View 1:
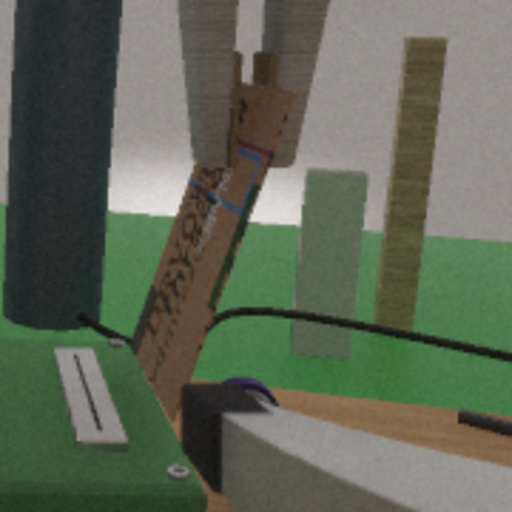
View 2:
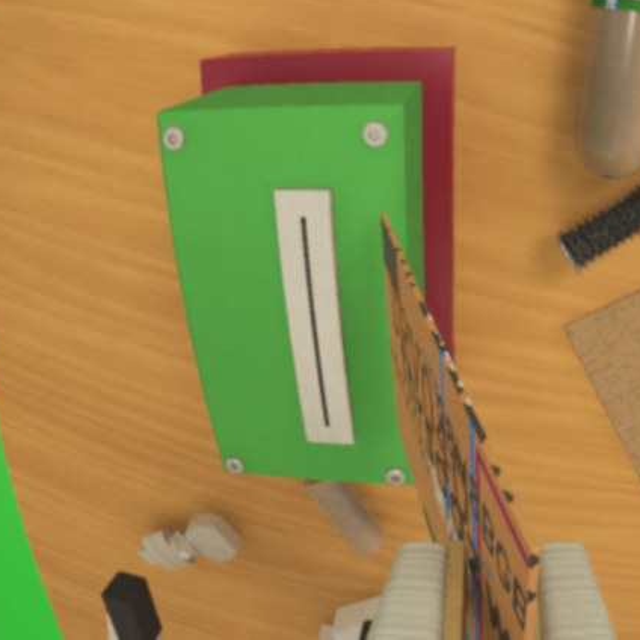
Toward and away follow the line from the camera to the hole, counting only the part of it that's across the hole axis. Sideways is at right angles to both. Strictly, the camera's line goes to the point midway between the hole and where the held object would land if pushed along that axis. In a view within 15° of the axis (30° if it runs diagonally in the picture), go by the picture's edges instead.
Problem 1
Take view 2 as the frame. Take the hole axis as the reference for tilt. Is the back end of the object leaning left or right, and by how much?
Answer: Right, 15°
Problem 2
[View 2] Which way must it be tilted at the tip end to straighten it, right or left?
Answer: right
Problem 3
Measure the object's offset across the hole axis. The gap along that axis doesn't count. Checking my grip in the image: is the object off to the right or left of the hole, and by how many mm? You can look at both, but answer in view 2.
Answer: Right, 15.9 mm
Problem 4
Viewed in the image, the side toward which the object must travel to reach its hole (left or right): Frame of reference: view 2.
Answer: Left
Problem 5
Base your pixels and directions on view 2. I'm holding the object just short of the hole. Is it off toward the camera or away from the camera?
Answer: It's off toward the camera.
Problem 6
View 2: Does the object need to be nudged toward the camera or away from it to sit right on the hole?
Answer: Away from it
